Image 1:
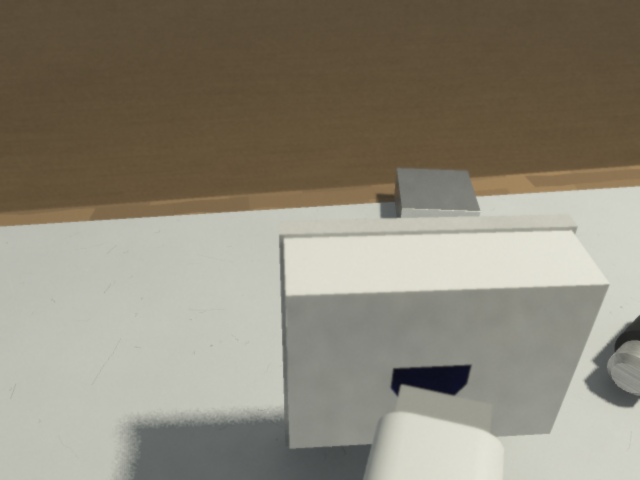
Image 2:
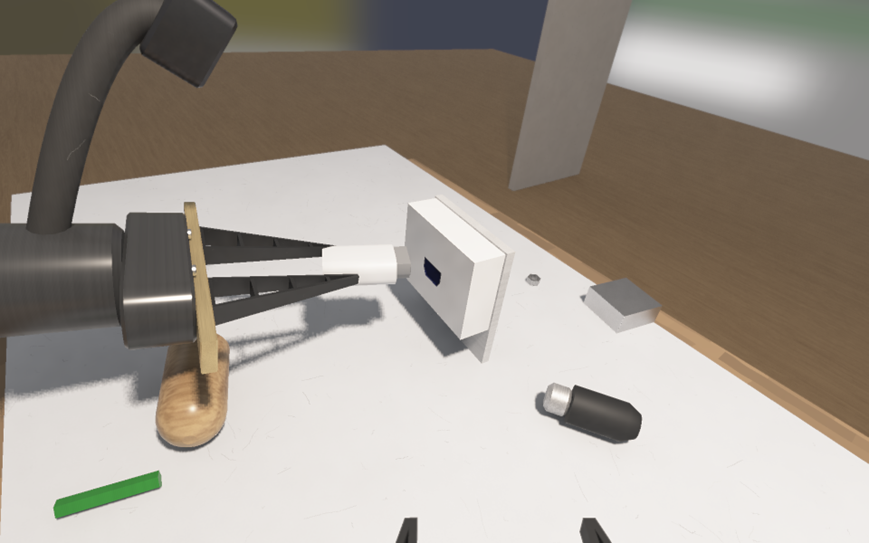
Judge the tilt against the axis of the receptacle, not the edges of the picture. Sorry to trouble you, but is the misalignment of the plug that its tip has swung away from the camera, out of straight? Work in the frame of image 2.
No

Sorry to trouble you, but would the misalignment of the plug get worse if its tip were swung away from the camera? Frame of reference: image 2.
No

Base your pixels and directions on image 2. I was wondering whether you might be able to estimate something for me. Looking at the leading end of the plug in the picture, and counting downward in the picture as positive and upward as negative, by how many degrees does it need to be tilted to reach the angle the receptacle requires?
-11.8°

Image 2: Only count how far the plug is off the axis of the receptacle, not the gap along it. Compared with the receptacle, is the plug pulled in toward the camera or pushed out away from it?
Pulled in

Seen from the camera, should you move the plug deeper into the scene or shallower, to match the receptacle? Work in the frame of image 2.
Deeper

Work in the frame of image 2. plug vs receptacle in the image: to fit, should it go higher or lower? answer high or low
low
